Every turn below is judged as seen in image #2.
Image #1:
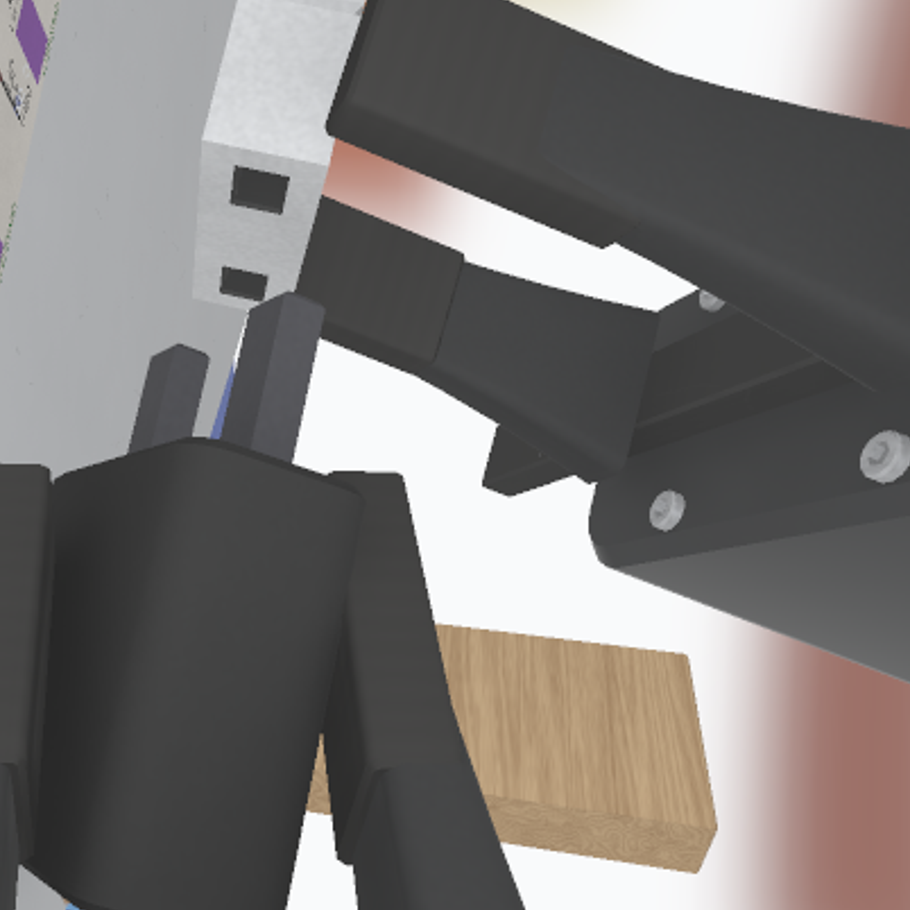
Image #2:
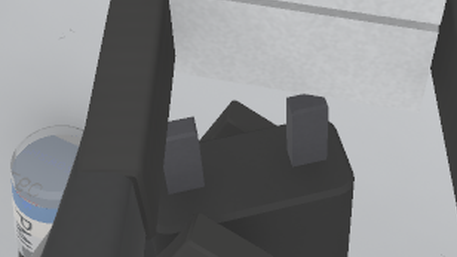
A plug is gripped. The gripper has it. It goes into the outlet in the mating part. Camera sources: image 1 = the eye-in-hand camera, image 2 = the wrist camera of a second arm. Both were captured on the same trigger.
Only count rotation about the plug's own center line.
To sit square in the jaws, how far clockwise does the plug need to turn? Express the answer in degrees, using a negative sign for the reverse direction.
22
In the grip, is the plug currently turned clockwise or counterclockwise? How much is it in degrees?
22° counterclockwise
